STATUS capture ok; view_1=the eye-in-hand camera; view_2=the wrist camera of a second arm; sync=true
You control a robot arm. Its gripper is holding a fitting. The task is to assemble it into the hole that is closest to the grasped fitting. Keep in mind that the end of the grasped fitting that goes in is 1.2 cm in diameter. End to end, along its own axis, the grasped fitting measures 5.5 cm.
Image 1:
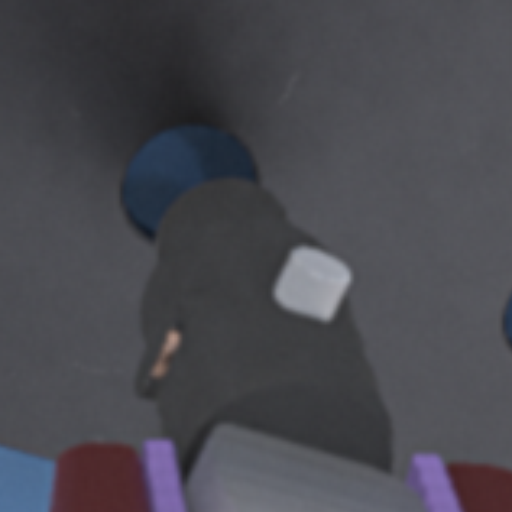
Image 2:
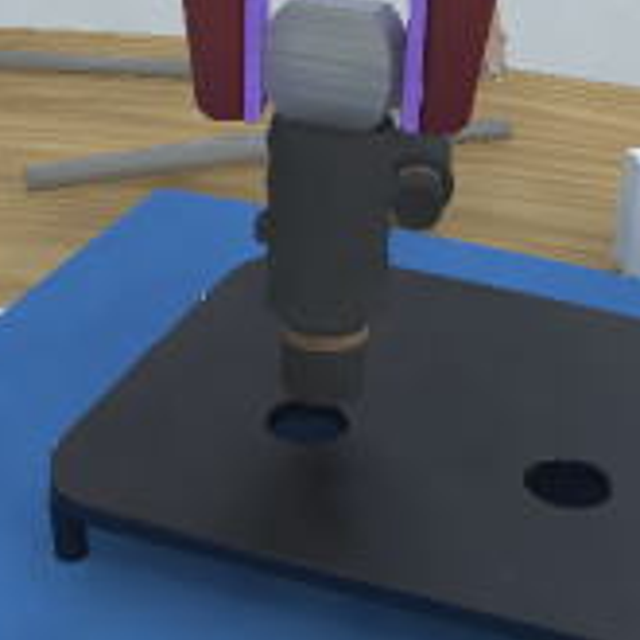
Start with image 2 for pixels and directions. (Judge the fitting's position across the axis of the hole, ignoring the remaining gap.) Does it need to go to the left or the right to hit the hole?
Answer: left

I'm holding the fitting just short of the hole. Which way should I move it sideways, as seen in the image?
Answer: Left.

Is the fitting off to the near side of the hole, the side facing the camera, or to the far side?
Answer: near
